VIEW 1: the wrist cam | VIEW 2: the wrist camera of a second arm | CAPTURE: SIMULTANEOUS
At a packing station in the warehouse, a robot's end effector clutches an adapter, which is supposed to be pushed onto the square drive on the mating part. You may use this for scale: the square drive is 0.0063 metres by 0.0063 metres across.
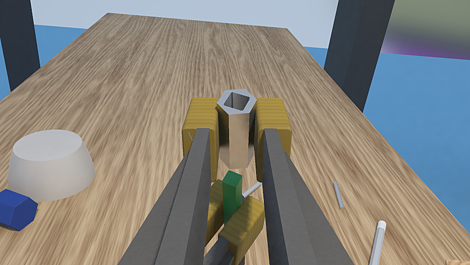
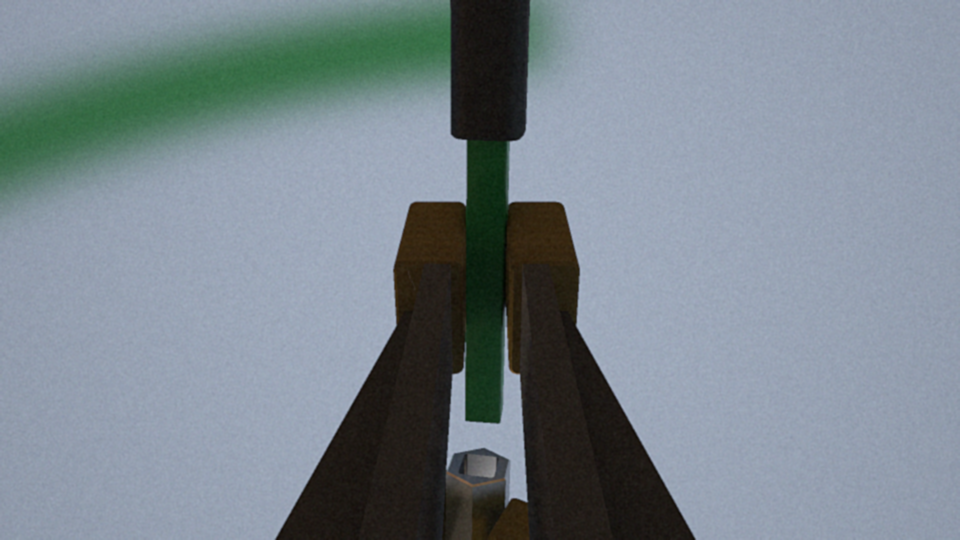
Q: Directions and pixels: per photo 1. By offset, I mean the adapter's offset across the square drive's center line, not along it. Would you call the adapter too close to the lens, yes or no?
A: No

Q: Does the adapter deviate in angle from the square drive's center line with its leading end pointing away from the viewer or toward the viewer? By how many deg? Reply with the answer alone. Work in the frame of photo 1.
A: away, 1°

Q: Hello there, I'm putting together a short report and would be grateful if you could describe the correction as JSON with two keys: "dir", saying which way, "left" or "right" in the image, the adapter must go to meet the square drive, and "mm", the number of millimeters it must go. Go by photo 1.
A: {"dir": "left", "mm": 1.8}

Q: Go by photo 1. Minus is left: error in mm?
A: 1.8 mm

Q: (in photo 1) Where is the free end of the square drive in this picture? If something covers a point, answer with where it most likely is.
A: (232,178)

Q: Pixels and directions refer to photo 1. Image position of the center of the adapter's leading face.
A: (236,157)

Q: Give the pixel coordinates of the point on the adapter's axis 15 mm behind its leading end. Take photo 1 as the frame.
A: (236,130)

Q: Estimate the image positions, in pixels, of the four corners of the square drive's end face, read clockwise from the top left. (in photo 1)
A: (228,169), (242,175), (235,187), (221,181)

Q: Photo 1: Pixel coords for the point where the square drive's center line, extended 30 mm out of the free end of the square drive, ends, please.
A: (231,127)

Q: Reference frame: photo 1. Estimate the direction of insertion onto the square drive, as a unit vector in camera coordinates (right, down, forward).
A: [0.00, 0.68, 0.74]

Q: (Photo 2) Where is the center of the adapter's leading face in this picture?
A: (478,465)

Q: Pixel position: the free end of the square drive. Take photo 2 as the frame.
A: (484,413)

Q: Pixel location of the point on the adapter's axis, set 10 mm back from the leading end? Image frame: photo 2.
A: (477,510)

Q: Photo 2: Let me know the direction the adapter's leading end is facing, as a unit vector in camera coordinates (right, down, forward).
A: [0.02, -0.95, -0.32]

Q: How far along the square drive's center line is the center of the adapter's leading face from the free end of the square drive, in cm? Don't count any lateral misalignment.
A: 1.24 cm

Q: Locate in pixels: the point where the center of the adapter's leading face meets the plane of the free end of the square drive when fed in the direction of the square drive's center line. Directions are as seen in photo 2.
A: (479,407)

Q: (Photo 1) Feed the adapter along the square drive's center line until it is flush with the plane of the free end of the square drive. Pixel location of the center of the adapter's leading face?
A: (236,176)

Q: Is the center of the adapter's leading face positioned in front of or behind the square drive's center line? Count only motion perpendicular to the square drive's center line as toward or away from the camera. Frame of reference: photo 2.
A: behind

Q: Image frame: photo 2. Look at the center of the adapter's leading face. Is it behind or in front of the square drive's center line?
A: behind
